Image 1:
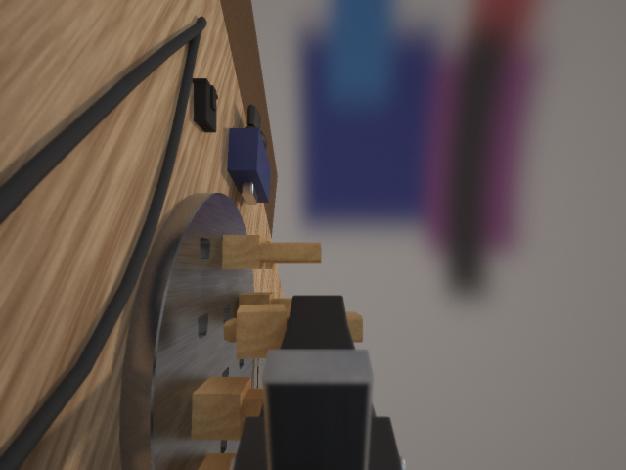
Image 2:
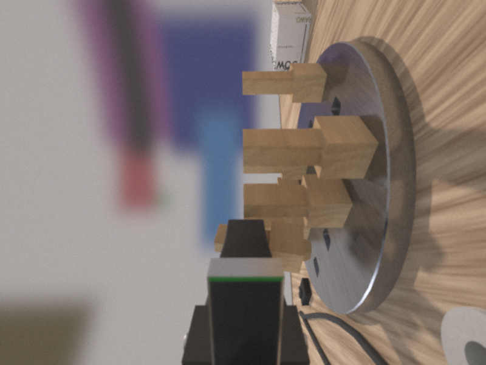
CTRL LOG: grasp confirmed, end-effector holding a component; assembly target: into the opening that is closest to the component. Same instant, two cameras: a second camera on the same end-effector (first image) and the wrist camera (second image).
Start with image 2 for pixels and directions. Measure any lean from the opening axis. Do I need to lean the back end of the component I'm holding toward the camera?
Yes.

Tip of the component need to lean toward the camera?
No

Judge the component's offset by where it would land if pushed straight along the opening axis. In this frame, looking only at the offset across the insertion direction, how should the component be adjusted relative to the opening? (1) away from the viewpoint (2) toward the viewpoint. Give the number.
1

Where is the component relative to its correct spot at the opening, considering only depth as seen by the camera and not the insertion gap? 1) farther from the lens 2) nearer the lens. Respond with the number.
2

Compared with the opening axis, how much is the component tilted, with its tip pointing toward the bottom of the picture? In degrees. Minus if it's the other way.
8
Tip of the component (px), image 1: [224, 330]
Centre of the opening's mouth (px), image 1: [203, 326]
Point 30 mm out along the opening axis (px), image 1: [270, 326]
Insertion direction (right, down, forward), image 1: [-1.00, 0.00, 0.01]
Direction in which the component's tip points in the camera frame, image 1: [-0.99, -0.01, -0.16]
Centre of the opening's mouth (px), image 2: [326, 238]
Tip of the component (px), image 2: [310, 250]
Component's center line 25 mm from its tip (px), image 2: [269, 244]
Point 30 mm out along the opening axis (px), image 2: [279, 238]
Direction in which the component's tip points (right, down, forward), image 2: [0.99, 0.10, -0.12]
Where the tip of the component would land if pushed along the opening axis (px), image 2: [330, 249]
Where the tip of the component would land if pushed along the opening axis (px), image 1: [196, 330]

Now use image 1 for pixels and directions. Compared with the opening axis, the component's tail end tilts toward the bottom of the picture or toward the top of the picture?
Up

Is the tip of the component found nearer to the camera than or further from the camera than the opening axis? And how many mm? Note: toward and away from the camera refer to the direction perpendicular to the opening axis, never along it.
8.4 mm nearer
